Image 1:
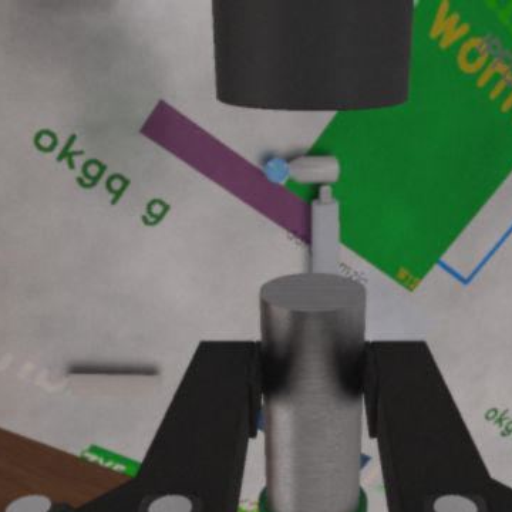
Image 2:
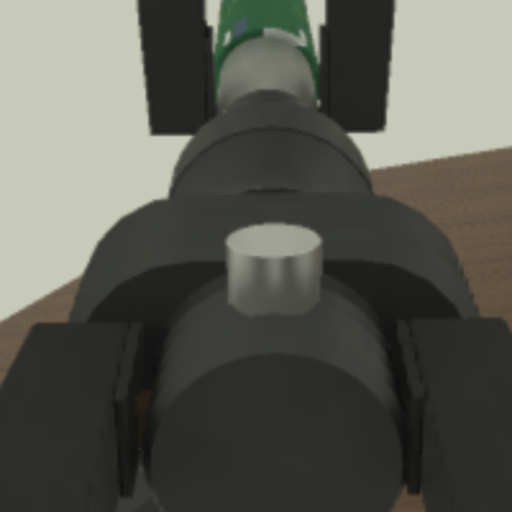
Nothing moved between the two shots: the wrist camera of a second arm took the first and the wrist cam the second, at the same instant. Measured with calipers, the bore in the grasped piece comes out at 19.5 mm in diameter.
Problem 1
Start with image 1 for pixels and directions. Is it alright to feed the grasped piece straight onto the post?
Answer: Yes. It's lined up and straight, so push it straight on.
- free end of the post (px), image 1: [312, 290]
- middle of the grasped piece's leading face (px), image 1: [312, 99]
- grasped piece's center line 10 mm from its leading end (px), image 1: [312, 25]
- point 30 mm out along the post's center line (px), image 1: [312, 104]
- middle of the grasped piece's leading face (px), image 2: [270, 200]
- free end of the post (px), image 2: [268, 144]
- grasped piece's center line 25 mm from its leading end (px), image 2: [272, 265]
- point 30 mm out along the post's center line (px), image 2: [270, 202]
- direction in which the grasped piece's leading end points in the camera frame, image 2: [0.00, -0.41, 0.91]
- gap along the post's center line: 31 mm
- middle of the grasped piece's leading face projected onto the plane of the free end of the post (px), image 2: [268, 141]
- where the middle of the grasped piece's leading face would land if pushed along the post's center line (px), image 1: [312, 291]
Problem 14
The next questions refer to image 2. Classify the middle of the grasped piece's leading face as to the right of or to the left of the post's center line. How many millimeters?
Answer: 0 mm
